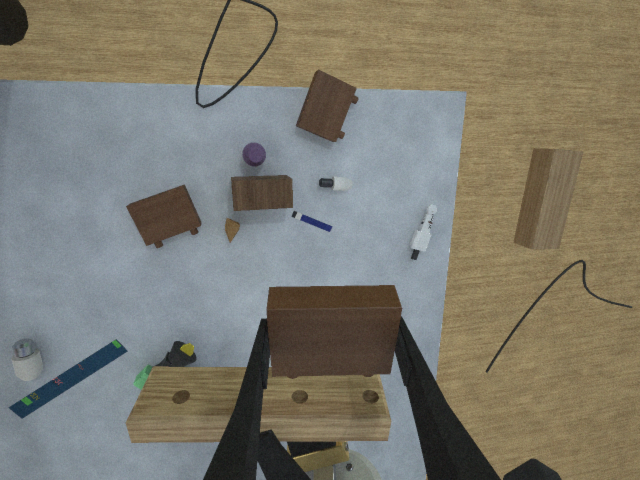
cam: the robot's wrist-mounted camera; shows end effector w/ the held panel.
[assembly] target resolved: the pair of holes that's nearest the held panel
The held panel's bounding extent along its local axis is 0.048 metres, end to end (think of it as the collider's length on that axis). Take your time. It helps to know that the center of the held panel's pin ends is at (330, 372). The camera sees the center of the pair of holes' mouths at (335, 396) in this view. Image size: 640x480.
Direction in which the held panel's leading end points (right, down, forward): [-0.01, 0.85, 0.53]
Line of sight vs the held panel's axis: 38 degrees
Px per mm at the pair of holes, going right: 2.0
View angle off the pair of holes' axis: 41 degrees
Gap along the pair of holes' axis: 17.0 mm
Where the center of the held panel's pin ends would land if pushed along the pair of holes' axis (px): (328, 397)
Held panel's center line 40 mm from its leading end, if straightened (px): (335, 304)
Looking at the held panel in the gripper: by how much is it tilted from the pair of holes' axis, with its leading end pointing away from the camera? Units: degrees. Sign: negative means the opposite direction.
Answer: 6
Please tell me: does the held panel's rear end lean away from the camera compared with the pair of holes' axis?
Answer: No
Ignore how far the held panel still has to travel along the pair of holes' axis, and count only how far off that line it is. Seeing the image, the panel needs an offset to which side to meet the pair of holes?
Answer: The right
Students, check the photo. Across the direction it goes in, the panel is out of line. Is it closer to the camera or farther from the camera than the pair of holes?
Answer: Closer
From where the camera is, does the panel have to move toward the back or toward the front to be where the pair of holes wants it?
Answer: back
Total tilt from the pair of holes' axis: 6 degrees
